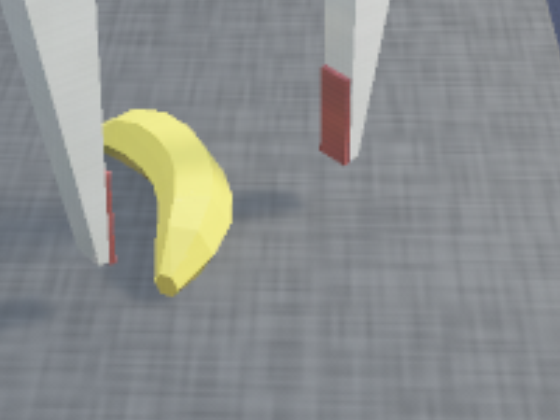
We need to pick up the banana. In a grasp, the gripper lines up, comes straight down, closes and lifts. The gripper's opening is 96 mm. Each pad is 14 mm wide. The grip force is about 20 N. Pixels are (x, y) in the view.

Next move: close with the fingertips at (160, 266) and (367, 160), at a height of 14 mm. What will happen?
It slips out of the fingers as they lift.
